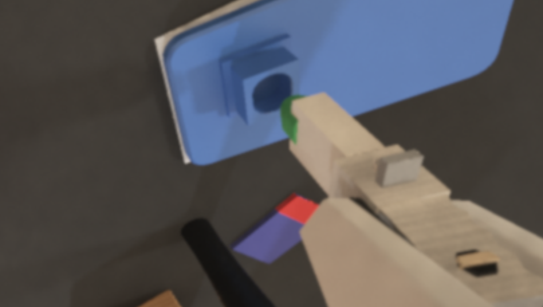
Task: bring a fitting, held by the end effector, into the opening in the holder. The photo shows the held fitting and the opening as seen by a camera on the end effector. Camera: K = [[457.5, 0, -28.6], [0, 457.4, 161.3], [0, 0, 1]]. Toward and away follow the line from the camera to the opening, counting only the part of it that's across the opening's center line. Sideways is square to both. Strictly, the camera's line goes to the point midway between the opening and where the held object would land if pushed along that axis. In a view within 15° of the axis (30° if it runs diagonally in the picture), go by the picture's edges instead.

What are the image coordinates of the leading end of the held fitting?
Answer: (292, 107)
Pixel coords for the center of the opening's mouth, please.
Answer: (272, 94)
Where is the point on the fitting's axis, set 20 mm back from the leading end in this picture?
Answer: (340, 157)
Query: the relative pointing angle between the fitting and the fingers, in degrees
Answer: 3°
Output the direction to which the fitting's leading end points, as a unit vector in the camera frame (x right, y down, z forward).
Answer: [0.02, -0.64, 0.77]
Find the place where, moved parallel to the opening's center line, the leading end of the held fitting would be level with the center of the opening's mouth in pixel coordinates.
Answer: (273, 88)
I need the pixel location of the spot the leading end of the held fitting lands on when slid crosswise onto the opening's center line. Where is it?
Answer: (291, 113)
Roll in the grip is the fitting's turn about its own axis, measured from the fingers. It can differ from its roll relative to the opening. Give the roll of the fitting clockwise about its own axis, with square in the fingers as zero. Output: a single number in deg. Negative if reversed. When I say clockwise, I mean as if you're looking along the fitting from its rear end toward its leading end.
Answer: -24
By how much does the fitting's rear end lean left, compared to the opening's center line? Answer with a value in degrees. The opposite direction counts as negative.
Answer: 1
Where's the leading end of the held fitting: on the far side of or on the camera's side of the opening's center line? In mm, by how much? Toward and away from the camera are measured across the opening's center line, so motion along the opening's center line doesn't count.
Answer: Camera's side, 1.5 mm
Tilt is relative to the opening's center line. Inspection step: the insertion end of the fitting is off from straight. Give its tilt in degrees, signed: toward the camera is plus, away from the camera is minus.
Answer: -2°
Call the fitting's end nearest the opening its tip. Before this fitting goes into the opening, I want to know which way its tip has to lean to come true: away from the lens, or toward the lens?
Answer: Toward the lens
